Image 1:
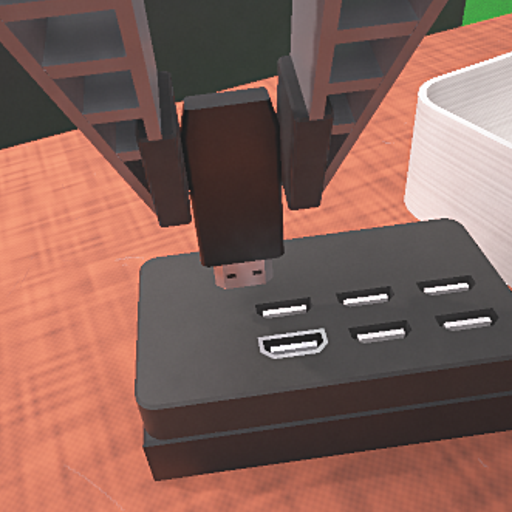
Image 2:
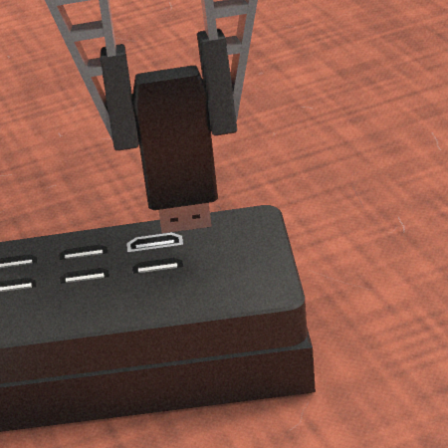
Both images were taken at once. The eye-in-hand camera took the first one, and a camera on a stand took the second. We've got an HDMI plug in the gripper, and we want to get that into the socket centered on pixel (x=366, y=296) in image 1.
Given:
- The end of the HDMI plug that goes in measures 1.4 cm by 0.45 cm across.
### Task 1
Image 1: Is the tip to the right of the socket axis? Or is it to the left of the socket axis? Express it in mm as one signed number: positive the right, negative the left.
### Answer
-30.2
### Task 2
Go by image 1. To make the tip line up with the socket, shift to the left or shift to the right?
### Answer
right
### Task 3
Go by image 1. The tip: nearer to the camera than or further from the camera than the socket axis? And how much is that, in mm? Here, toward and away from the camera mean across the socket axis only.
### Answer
nearer, 6.9 mm
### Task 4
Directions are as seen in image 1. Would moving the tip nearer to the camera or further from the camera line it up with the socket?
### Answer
further
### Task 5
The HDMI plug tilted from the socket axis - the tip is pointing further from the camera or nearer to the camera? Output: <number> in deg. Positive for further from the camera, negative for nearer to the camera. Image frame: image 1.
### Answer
0
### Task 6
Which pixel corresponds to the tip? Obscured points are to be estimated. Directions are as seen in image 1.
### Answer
(244, 280)
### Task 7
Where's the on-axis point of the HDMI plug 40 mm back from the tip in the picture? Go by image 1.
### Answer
(230, 136)
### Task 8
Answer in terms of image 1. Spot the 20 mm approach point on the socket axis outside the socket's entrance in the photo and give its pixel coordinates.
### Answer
(371, 237)
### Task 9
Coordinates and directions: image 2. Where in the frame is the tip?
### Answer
(186, 226)
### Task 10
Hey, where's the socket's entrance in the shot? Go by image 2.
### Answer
(84, 275)
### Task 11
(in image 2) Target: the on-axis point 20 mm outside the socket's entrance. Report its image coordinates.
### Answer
(73, 218)
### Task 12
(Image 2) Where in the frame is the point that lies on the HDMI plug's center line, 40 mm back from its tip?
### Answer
(170, 102)
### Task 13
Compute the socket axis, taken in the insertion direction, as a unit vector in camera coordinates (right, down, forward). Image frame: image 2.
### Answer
[0.17, 0.80, 0.57]
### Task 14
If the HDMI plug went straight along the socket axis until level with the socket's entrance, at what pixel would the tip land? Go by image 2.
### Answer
(190, 260)
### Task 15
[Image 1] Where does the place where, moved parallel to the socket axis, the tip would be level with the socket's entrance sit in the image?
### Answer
(247, 313)
